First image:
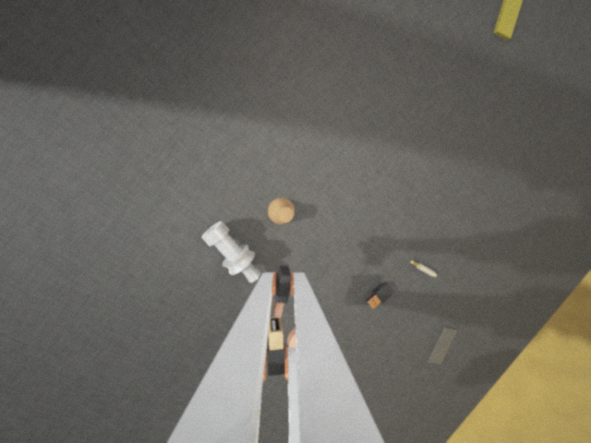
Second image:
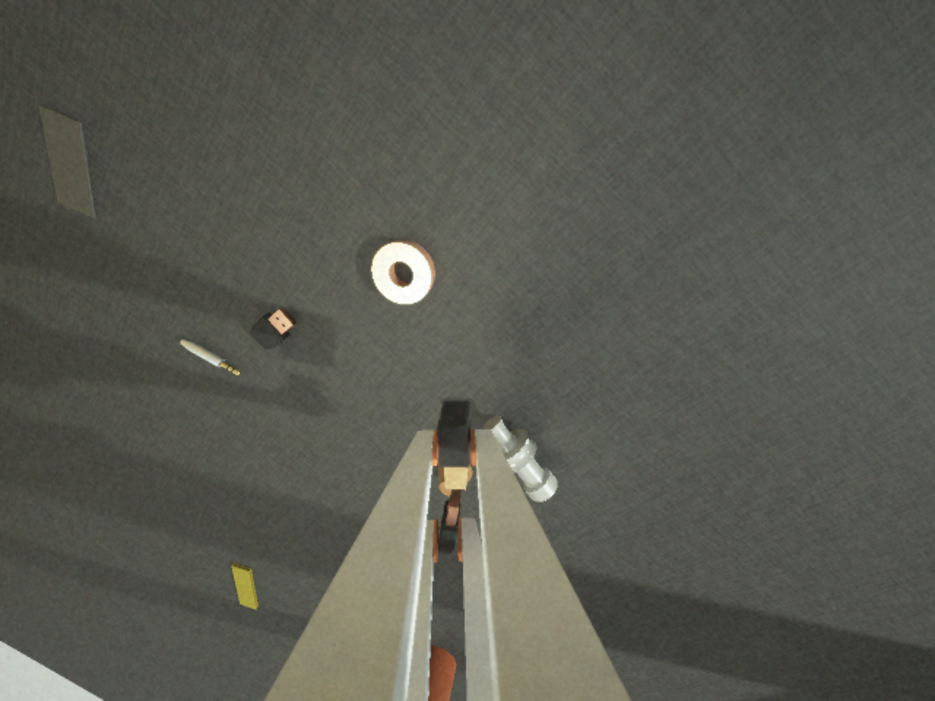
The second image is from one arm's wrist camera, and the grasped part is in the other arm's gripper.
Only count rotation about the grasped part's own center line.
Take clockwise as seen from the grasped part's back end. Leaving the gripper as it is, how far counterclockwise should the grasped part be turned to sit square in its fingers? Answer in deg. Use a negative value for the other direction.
-7
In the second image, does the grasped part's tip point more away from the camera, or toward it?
toward
